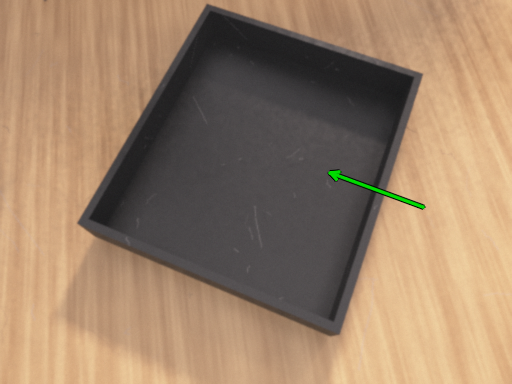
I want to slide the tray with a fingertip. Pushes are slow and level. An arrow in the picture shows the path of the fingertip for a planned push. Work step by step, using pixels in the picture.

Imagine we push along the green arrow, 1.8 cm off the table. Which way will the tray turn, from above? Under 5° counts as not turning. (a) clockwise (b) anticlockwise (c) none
Center of mass: [262, 157]
Path: [423, 207] to [330, 172]
The line of the push goes through the center of mass.
That leaves almost no lever to turn it.
Answer: c
